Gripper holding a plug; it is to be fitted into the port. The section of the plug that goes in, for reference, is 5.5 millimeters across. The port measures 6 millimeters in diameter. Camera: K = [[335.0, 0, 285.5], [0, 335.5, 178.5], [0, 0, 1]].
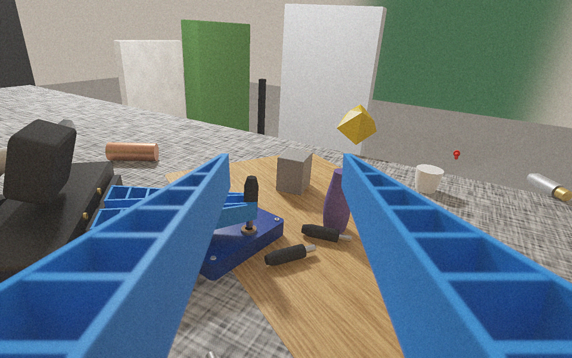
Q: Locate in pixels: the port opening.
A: (248, 228)
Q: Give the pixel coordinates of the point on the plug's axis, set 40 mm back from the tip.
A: (251, 179)
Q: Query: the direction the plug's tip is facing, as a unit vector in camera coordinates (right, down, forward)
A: [-0.08, 0.92, 0.38]
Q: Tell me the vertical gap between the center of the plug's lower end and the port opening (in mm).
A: 1 mm
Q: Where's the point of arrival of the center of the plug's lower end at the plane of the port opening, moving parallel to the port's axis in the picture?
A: (249, 228)
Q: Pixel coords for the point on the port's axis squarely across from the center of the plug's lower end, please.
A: (248, 226)
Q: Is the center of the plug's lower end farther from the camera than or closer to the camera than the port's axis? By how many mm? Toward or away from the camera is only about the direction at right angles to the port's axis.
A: 0 mm
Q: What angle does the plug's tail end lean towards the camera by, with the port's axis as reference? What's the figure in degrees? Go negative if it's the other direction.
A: -2
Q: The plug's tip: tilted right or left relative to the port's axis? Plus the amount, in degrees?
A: Left, 2°
